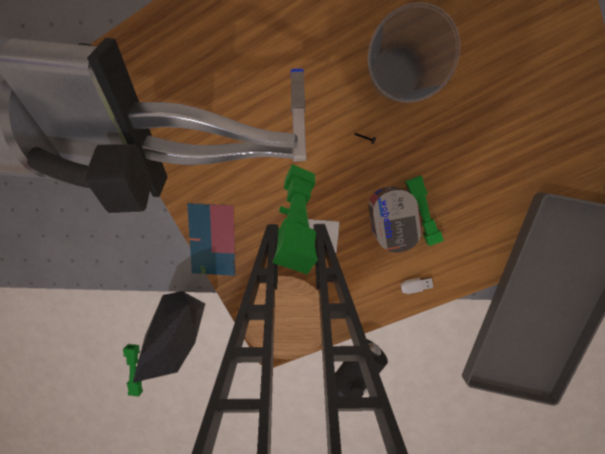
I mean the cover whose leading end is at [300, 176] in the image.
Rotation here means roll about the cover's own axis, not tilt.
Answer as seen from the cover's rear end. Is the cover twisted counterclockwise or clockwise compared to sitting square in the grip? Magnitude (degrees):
25° clockwise
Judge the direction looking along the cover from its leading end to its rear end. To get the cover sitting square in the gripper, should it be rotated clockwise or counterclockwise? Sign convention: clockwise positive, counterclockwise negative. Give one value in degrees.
25
